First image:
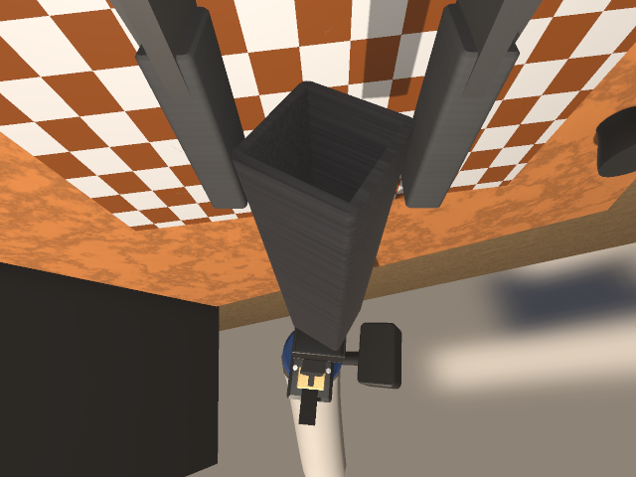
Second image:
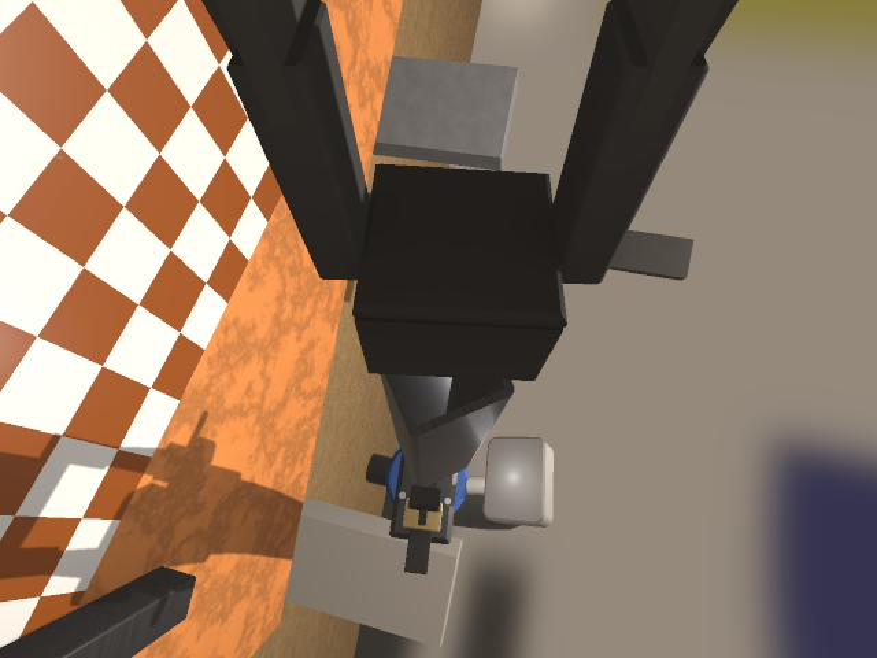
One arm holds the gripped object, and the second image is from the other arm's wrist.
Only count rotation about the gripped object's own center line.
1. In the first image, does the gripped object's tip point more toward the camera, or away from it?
away
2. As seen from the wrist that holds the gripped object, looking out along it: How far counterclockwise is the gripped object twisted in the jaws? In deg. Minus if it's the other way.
-31
